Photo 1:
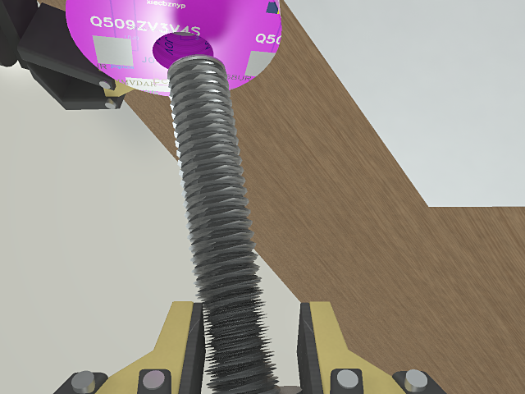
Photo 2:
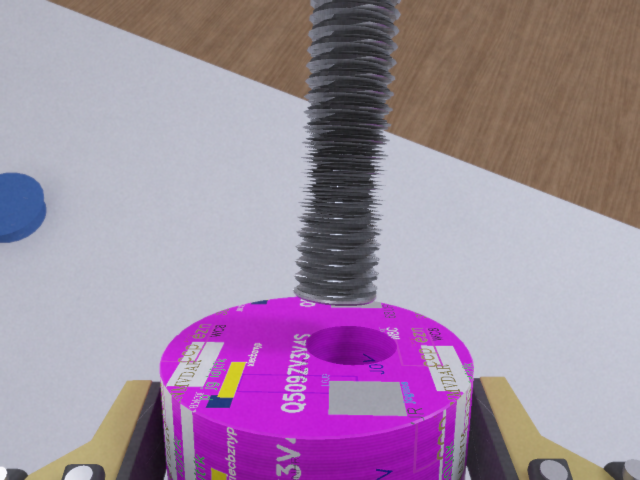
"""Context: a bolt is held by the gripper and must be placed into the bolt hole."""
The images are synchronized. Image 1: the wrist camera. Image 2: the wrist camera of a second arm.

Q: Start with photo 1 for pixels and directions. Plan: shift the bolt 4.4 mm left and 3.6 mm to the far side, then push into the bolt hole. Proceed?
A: Not yet. Swing the bolt's back end 7° left and 4° to the near side, pivoting on its tip. Then make that move, and slide it straight in.
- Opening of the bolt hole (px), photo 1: [183, 53]
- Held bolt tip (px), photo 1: [196, 71]
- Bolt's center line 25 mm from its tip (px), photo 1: [206, 139]
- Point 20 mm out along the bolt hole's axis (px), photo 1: [182, 102]
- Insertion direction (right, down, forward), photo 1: [-0.06, -0.93, 0.37]
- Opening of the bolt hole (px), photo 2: [350, 343]
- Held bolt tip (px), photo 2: [334, 296]
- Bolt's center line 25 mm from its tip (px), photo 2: [342, 188]
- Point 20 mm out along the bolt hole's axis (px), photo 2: [352, 259]
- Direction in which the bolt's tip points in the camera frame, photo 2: [-0.07, 0.99, 0.11]
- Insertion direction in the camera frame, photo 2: [0.00, 0.97, 0.24]
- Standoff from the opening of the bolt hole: 9.9 mm
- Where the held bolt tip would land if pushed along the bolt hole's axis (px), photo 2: [334, 336]
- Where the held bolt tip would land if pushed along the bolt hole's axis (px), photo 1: [196, 47]
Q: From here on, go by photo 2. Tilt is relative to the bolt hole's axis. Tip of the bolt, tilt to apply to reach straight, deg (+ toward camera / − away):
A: -7°
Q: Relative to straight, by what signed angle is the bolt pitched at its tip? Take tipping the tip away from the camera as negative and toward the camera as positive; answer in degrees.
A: +7°
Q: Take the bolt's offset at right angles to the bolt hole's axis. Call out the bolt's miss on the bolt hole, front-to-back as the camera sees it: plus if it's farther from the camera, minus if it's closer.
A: +4.1 mm
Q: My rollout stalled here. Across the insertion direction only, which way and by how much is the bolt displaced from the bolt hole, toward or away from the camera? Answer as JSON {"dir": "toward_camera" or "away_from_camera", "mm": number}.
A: {"dir": "away_from_camera", "mm": 4.1}
